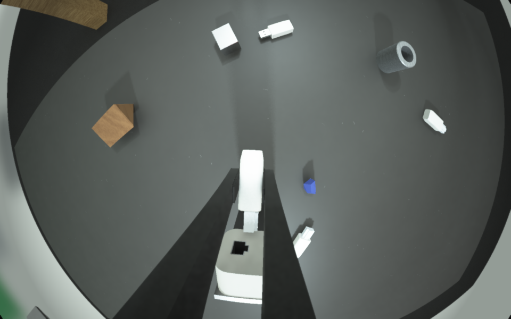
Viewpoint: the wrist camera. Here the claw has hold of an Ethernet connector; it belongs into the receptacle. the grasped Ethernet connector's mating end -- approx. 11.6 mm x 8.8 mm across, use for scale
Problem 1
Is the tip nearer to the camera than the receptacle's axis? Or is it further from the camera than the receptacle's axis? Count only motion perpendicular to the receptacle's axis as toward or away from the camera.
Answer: further

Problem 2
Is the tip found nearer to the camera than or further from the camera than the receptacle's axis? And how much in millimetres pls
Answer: further, 17 mm

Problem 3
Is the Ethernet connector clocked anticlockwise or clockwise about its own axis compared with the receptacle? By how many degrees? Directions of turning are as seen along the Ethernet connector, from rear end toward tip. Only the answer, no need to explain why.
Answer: anticlockwise, 1°

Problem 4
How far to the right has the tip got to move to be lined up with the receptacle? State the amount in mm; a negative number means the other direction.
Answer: -6

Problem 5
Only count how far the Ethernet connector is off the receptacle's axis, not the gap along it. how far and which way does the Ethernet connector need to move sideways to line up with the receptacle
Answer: 6 mm left

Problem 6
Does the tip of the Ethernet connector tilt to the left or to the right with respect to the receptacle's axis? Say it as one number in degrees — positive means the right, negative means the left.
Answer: -1

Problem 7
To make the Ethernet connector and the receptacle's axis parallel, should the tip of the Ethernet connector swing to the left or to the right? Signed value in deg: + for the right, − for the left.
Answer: 1

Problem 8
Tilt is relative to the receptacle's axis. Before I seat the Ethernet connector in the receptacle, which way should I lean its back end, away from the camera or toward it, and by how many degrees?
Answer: Toward the camera, by 17 degrees.

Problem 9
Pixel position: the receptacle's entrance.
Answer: (238, 247)

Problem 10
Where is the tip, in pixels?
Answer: (249, 229)

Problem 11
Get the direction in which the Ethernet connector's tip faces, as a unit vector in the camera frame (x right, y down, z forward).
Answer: [-0.05, 1.00, -0.05]

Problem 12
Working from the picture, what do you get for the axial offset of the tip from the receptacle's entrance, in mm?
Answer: 2 mm

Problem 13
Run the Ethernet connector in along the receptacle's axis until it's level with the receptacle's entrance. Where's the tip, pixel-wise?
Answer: (249, 231)

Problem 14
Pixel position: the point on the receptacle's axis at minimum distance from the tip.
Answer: (238, 245)

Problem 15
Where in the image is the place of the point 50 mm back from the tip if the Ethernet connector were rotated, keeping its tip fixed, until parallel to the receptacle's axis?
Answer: (251, 157)
